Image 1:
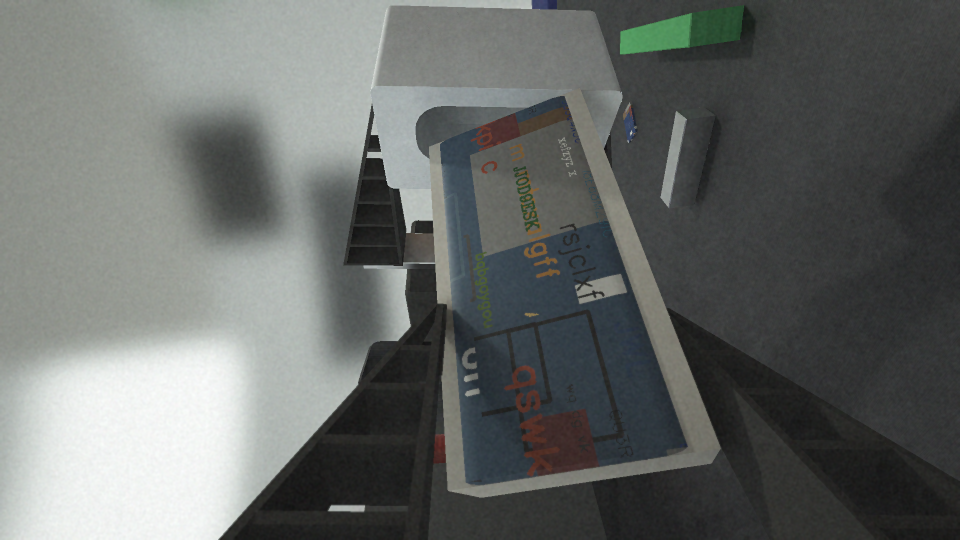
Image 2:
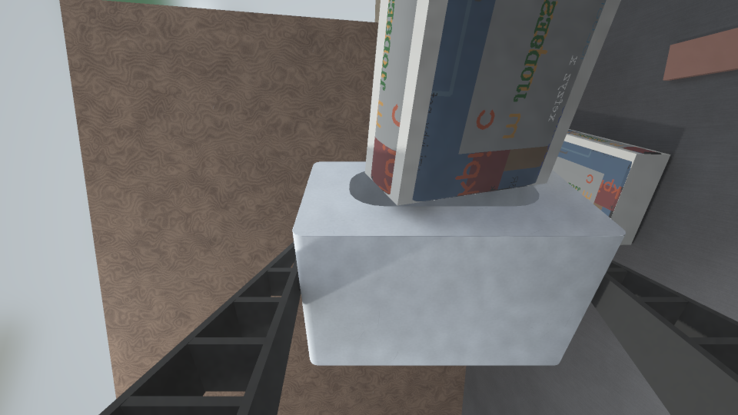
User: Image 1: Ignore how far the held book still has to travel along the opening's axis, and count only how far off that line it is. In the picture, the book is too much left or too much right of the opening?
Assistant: Too much right

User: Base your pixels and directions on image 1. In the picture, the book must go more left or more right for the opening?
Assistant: More left

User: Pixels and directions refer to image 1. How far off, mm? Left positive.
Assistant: -5 mm

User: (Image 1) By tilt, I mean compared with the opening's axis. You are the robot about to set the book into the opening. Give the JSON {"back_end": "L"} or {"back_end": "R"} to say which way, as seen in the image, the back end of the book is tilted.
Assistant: {"back_end": "R"}

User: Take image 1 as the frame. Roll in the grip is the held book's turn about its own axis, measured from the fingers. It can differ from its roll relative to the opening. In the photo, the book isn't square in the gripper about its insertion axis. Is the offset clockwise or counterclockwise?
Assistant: Counterclockwise

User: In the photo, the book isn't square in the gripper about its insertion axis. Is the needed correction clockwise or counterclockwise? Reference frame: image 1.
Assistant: Clockwise

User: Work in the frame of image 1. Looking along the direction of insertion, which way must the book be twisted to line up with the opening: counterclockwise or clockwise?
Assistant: clockwise
